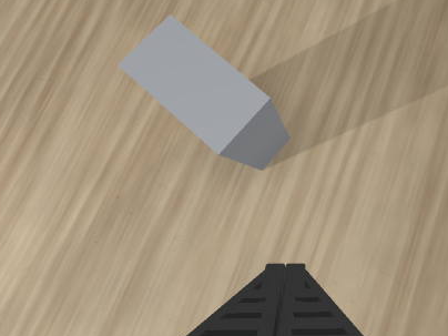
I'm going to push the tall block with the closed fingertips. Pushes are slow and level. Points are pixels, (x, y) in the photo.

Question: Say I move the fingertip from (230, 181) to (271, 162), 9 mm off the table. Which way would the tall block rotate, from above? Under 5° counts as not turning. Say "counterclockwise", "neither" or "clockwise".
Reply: counterclockwise
